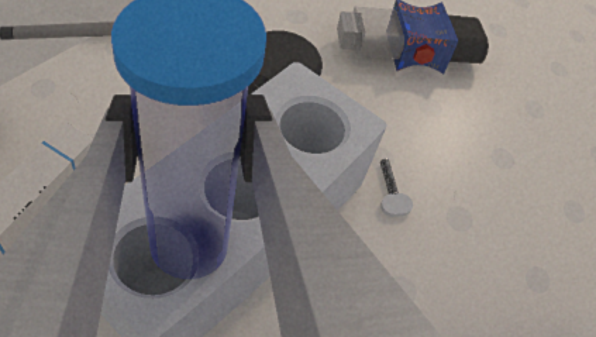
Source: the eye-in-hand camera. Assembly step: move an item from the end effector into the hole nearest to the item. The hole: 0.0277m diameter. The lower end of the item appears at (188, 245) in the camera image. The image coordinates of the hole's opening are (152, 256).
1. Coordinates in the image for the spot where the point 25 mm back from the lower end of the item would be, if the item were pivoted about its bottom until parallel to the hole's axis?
(188, 209)

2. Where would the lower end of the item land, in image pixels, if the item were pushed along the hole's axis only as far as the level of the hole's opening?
(188, 245)

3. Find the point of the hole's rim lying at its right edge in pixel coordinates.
(193, 253)

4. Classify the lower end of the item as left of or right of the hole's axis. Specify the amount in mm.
12.6 mm right

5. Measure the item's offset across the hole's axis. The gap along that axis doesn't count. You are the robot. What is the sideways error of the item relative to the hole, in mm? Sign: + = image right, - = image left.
+12.6 mm

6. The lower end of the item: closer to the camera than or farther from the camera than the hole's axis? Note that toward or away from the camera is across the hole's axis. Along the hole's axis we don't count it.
farther

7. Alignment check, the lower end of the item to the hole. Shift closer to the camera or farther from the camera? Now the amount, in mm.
3.3 mm closer

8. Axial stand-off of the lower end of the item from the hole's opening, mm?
0.1 mm

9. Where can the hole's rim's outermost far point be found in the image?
(151, 221)

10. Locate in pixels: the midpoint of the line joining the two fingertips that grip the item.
(188, 125)

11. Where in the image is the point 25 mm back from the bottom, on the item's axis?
(188, 209)
